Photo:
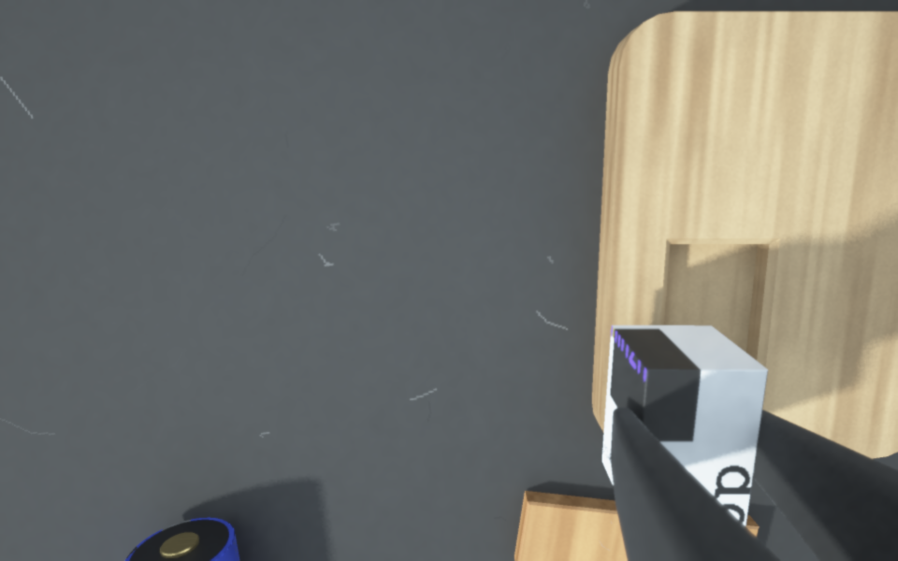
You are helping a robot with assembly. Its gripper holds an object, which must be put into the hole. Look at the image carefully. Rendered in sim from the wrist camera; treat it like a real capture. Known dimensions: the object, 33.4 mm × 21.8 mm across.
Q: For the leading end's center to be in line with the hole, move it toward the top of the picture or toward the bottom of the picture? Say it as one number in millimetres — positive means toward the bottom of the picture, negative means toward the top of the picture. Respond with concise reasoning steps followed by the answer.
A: Leading end at (654, 394), hole at (715, 317)
Gap along the axis ≈ 9.5 mm
Pushed straight in, it lands at (641, 379)
Its miss has a component of 62.2 px toward the bottom of the picture
Scale that way ≈ 4.0 px/mm
Offset = 62.2 / 4.0 = 15.6 mm
=> -15.6
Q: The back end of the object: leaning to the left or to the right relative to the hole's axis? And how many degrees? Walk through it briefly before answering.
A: Leading end at (654, 394)
20 mm back along its center line: (688, 440)
If it were straight, that would be at (689, 435)
The difference has a component of 0.9 px to the left
At about 5.16 px/mm, that's 0.9 / 5.16 = 0.2 mm
Its back end leans asin(0.2 / 20) = 1° that way, so its leading end points to the right
=> left, 1 degree
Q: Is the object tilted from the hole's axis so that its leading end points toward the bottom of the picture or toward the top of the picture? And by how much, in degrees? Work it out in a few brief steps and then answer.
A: Leading end at (654, 394)
20 mm back along its center line: (688, 440)
If it were straight, that would be at (689, 435)
The difference has a component of 5.1 px toward the bottom of the picture
At about 4.8 px/mm, that's 5.1 / 4.8 = 1.1 mm
Its back end leans asin(1.1 / 20) = 3° that way, so its leading end points toward the top of the picture
=> up, 3 degrees
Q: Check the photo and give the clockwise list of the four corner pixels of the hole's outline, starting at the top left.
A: (672, 245), (772, 245), (757, 387), (661, 387)
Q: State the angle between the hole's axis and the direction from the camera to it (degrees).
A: 28 degrees
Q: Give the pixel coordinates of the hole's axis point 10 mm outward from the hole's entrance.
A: (735, 329)
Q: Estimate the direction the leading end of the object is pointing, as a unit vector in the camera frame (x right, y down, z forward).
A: [0.01, -0.25, 0.97]
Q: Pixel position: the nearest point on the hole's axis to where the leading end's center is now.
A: (734, 328)
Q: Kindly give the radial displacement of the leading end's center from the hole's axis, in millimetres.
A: 22.8 mm
